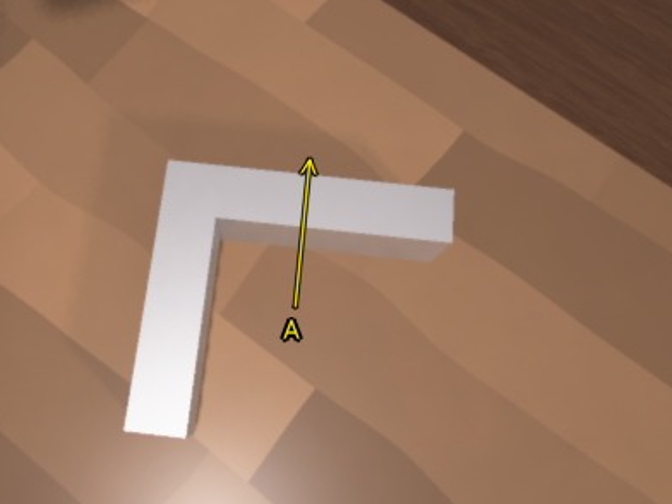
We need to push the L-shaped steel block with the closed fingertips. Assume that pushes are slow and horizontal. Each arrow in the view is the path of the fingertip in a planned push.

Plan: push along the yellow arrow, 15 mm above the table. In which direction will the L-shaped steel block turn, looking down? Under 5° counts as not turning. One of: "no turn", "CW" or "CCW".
CCW
